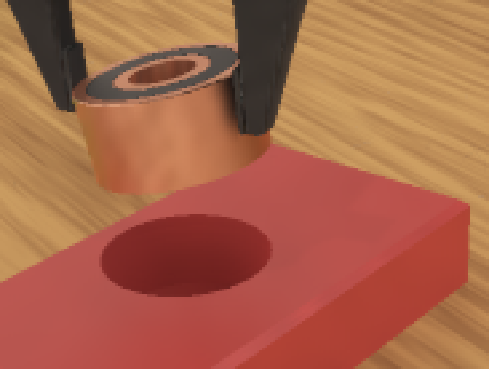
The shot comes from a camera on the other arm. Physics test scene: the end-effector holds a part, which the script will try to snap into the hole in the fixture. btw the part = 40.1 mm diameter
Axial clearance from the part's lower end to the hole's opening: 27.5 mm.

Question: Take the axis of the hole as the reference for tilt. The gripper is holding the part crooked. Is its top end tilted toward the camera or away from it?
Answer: away
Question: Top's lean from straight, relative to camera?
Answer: 5° away from the camera.
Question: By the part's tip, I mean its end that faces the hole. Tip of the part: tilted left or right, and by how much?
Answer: Right by 9°
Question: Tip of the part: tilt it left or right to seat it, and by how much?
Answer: Left by 9°
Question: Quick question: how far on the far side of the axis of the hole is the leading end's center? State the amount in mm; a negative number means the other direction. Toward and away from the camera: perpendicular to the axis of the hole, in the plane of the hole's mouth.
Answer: -5.9
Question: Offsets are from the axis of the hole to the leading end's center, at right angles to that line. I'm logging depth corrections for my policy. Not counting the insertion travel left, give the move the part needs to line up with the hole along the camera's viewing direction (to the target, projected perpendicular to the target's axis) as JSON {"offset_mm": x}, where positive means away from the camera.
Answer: {"offset_mm": 5.9}
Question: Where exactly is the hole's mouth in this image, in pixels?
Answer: [186, 253]
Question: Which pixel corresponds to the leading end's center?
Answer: [183, 157]
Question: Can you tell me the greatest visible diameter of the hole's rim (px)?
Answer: 172 px
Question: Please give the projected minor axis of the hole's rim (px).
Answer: 81 px
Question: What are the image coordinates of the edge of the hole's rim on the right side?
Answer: [271, 245]
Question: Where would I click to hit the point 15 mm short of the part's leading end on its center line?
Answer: [167, 93]
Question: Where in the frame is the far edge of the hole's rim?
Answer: [182, 214]
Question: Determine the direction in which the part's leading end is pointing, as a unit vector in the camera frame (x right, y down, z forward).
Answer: [0.19, 0.88, 0.44]
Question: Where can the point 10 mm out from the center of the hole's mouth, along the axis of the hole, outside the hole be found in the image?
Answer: [182, 215]
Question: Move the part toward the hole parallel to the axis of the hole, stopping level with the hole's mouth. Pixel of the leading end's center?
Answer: [193, 264]
